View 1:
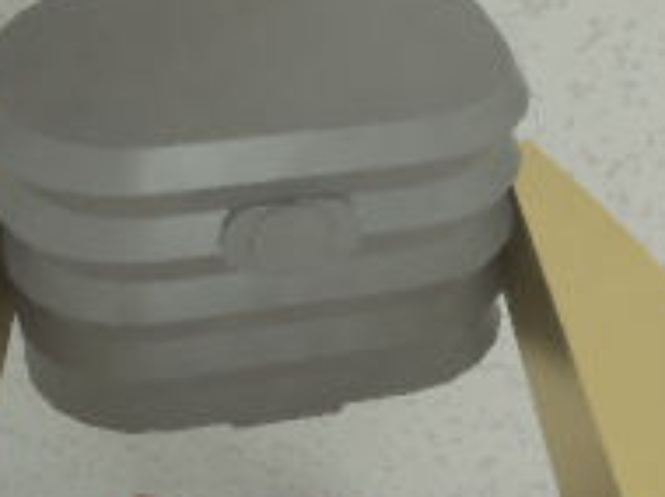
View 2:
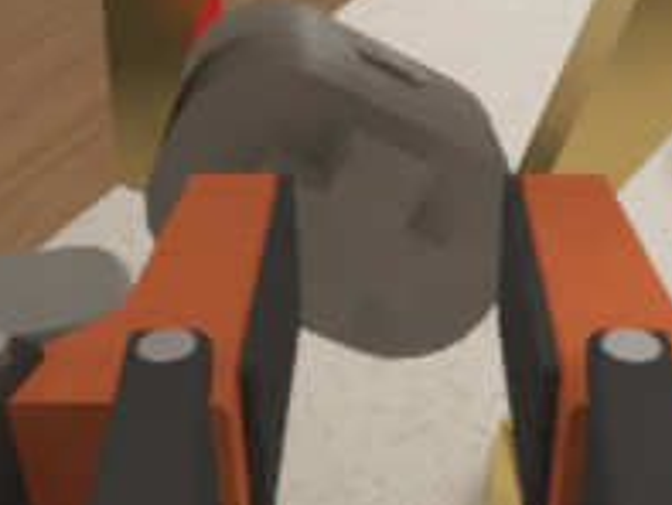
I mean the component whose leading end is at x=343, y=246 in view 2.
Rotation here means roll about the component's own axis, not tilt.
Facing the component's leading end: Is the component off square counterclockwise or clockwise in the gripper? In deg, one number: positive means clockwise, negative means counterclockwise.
+8.8
